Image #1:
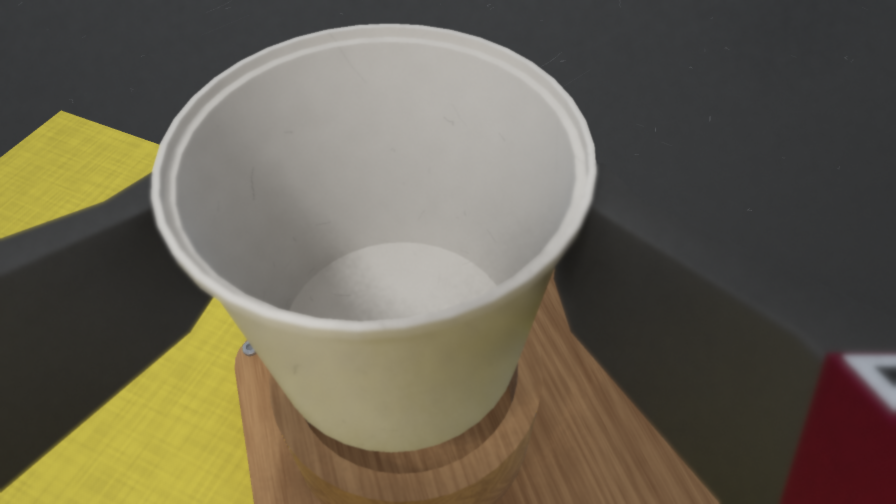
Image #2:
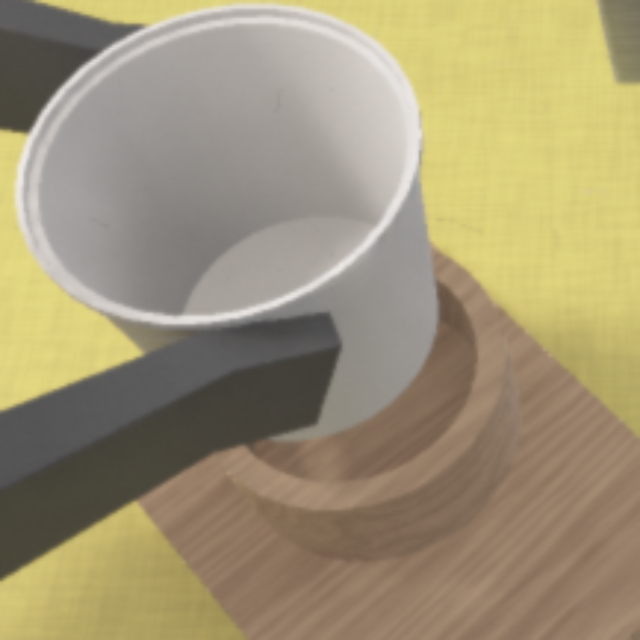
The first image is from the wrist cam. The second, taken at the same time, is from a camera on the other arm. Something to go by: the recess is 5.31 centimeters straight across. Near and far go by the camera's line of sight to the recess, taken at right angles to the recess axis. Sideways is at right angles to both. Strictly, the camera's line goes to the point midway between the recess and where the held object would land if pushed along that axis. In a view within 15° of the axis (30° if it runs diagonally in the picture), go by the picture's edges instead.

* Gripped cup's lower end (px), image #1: (398, 334)
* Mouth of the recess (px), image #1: (406, 362)
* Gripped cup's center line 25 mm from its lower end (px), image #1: (390, 262)
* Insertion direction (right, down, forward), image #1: [0.00, 0.63, 0.78]
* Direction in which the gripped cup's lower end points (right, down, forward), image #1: [0.00, 0.63, 0.78]
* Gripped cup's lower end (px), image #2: (307, 322)
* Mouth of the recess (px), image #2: (350, 364)
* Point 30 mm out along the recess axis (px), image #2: (313, 287)
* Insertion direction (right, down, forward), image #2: [0.03, 0.50, 0.86]
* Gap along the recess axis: 19.1 mm
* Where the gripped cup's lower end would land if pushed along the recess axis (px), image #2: (331, 368)
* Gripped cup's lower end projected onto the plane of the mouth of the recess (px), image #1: (403, 377)
